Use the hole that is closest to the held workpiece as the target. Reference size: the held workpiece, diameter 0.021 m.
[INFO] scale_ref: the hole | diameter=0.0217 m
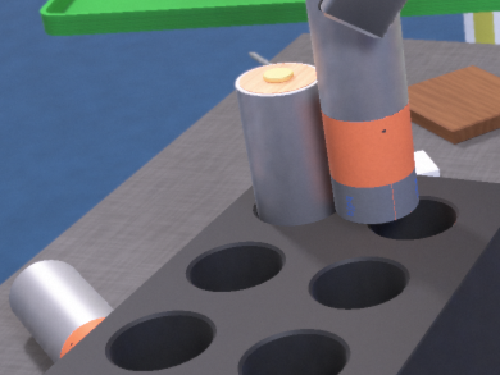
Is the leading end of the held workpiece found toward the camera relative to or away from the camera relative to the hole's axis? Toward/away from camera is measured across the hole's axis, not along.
away
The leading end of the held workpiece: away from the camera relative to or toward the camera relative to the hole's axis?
away
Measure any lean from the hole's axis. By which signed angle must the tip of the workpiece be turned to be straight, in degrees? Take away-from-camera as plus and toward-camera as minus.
-2°
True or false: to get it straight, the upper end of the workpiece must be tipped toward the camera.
False
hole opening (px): [413, 217]
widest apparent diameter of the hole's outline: 87 px
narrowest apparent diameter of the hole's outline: 41 px
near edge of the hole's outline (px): [416, 237]
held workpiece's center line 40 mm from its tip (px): [359, 57]
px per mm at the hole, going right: 4.0
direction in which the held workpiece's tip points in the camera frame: [0.03, 0.86, 0.51]
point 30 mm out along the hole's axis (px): [401, 107]
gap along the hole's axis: 2 mm
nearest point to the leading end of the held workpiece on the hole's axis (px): [412, 210]
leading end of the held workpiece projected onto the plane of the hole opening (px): [378, 210]
